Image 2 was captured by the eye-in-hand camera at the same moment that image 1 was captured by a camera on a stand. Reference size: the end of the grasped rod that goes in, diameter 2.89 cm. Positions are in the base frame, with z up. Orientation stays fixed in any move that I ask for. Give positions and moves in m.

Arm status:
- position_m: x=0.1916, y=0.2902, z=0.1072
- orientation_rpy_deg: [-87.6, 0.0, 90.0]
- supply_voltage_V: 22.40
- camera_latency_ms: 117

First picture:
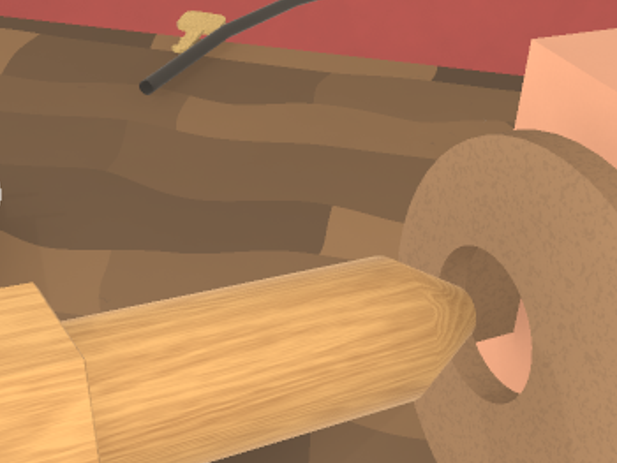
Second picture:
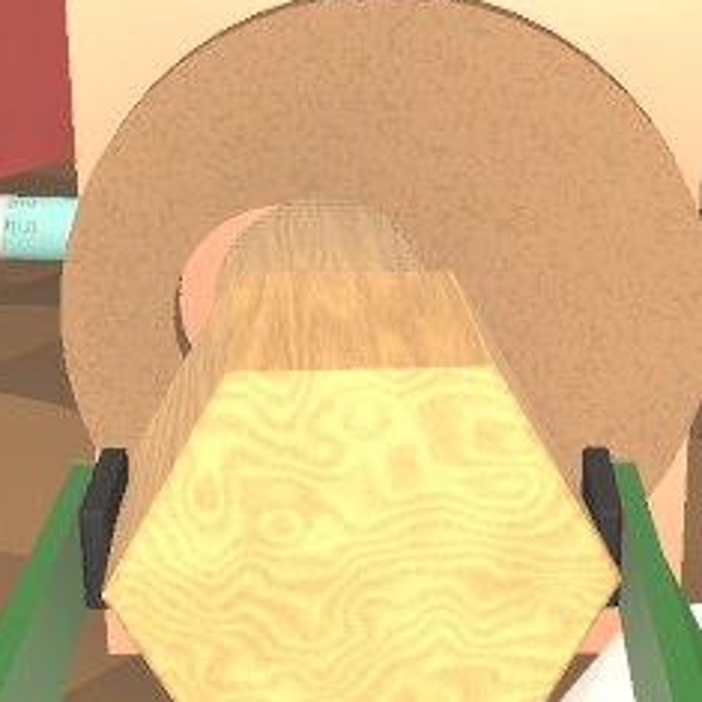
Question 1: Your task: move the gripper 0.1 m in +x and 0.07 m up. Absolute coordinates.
x=0.2916, y=0.2902, z=0.1772
